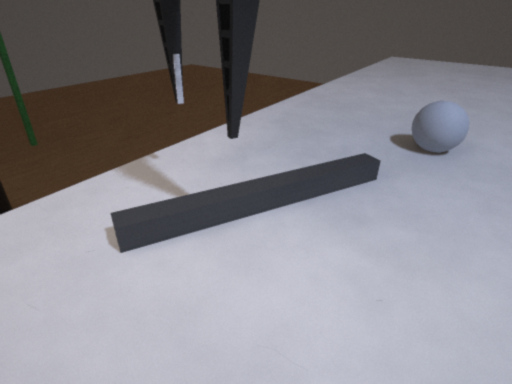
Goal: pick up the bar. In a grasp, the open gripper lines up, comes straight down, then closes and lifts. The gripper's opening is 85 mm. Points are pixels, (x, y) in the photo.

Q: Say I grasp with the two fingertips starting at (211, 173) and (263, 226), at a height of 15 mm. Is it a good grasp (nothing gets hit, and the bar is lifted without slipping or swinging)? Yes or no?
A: Yes
